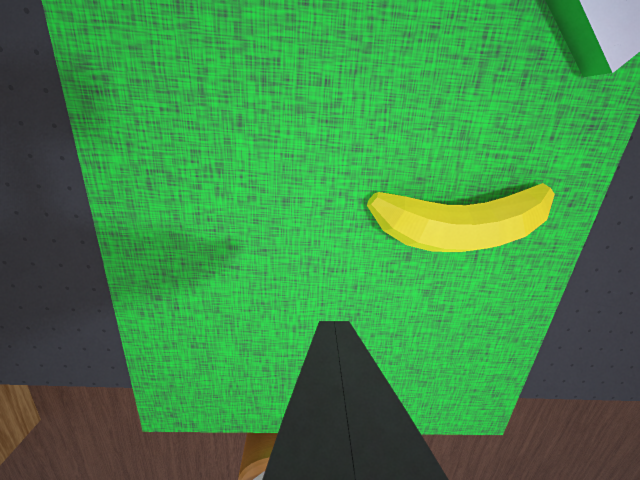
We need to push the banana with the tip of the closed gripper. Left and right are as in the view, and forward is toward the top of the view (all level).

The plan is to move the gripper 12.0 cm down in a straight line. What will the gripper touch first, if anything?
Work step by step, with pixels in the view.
Path of the gripper's tip: (333, 328) to (321, 227)
Height above the table: 11.2 cm to -0.8 cm
After 11.3 cm, a finger hits the table at (328, 226).
Answer: The table
